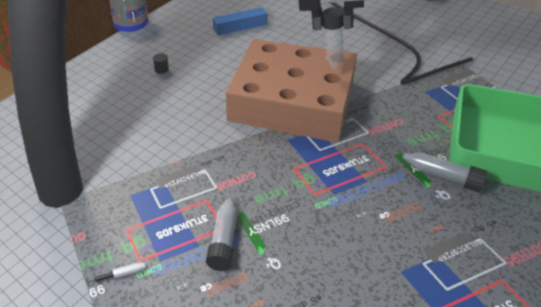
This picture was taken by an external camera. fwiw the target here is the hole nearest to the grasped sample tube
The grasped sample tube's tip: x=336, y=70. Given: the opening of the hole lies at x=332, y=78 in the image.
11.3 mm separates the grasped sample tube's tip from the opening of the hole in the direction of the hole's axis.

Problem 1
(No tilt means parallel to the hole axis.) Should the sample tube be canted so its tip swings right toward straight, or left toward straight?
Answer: Left
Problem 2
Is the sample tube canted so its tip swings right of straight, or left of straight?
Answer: Right
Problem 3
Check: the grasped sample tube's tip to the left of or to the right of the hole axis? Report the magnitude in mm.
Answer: 3 mm right
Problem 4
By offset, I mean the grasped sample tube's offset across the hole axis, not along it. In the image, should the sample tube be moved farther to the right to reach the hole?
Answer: No
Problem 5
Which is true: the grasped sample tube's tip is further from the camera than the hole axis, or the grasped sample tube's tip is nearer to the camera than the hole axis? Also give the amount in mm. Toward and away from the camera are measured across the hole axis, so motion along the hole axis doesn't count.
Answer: 0 mm
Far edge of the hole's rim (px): x=333, y=73
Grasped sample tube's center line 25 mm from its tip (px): x=335, y=51
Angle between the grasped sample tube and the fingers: 0°
